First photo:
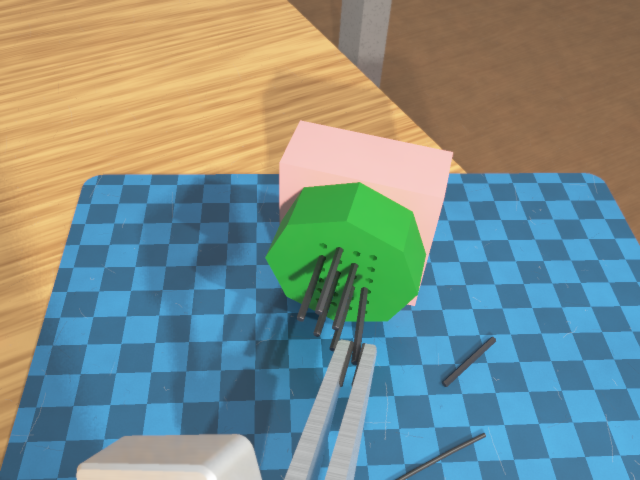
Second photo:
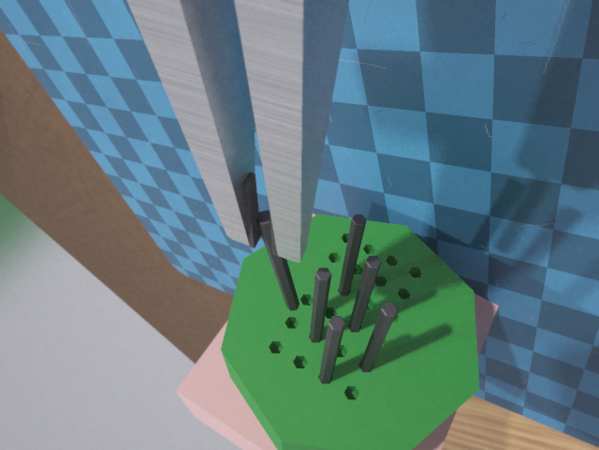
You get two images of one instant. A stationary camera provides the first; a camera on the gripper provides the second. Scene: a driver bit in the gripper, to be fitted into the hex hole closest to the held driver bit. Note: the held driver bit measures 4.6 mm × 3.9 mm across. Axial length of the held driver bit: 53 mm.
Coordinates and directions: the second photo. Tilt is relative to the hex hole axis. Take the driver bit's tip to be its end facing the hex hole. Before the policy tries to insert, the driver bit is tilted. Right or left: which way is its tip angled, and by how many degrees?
Right, 8 degrees

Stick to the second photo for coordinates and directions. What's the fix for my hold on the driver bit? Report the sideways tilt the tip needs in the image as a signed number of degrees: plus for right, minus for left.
-8°

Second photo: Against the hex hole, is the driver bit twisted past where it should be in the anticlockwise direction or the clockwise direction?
anticlockwise

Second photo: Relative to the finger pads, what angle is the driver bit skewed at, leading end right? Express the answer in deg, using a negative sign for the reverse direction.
7

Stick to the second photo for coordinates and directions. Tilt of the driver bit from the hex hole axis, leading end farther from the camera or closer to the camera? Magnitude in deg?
0°

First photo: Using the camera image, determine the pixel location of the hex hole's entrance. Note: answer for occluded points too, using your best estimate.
(371, 269)

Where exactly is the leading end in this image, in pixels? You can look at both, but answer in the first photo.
(364, 289)

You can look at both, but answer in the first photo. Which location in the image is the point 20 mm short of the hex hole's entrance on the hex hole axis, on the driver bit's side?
(363, 295)

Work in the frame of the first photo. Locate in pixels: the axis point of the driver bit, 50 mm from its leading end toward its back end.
(355, 359)

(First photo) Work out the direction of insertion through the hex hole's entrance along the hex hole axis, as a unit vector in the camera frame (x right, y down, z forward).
[0.26, -0.70, 0.66]

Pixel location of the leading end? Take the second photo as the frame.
(293, 305)

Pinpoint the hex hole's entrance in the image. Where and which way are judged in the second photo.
(292, 322)

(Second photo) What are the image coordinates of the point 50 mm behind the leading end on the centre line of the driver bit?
(266, 222)

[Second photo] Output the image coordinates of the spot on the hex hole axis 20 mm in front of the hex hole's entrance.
(292, 298)

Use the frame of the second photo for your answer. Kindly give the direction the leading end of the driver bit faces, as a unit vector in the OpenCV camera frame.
[0.12, 0.55, 0.83]

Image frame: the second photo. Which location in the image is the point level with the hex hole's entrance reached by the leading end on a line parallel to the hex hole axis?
(292, 324)

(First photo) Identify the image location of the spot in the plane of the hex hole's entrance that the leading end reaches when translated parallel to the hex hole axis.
(370, 269)
